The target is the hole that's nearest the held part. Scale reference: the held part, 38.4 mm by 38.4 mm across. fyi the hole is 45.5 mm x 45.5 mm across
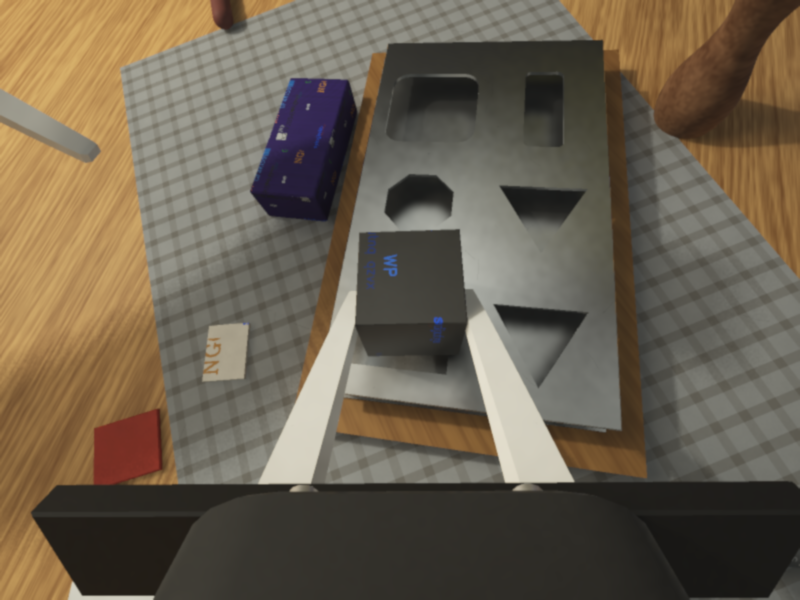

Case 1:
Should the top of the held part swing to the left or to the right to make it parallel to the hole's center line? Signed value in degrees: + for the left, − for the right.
5
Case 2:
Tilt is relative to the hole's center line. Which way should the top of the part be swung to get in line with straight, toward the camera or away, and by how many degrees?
Toward the camera, 3°
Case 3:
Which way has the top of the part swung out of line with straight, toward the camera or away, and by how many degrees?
Away from the camera, 3°
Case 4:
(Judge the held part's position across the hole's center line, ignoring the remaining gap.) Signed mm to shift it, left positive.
5.2 mm
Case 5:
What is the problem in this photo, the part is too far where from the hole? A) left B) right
B
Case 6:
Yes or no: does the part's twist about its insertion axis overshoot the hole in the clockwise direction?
No
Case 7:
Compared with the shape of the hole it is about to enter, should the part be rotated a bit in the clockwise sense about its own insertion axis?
Yes
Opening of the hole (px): (402, 320)
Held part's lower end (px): (412, 314)
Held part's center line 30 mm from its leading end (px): (410, 283)
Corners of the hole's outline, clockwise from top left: (362, 271), (455, 279), (446, 374), (346, 362)
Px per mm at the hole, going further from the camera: 2.0
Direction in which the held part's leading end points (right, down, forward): [0.05, 0.42, 0.91]
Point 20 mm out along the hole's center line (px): (396, 305)
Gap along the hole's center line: 7.4 mm
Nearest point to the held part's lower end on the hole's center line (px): (400, 315)
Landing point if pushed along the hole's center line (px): (413, 319)
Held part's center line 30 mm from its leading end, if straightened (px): (404, 289)
